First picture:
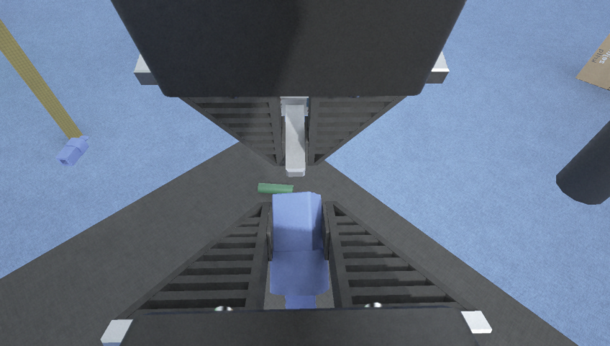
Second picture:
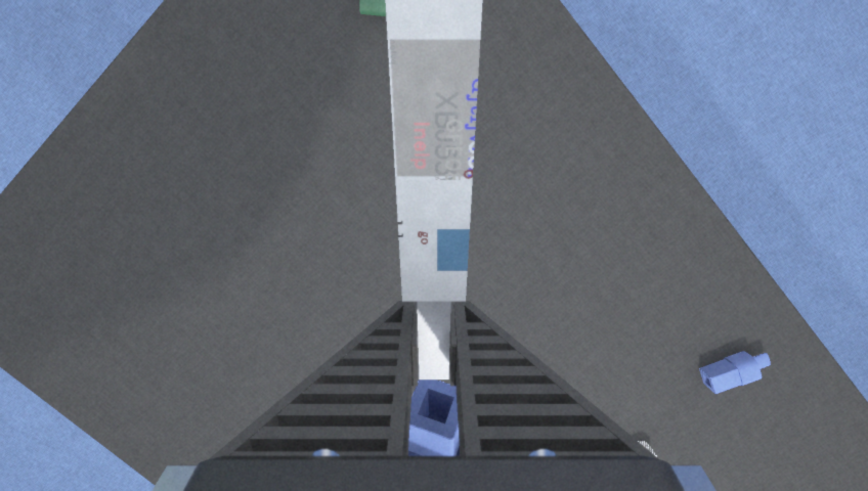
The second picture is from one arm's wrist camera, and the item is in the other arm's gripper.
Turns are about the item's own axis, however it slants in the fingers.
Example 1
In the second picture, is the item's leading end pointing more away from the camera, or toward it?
Toward
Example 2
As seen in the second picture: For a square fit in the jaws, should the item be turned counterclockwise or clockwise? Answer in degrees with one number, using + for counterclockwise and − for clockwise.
20
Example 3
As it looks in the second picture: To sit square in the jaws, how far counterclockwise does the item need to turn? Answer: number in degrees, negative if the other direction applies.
20
